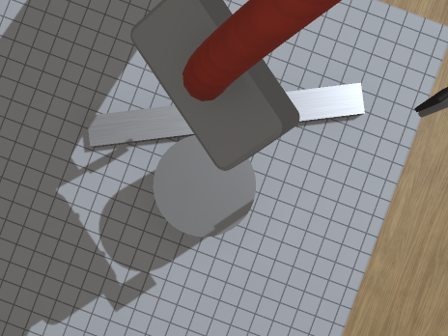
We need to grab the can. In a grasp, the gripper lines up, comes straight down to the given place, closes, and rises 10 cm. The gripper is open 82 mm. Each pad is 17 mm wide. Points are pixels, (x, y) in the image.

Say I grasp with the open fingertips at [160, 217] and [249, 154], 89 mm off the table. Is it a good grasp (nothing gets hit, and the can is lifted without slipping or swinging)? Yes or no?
Yes
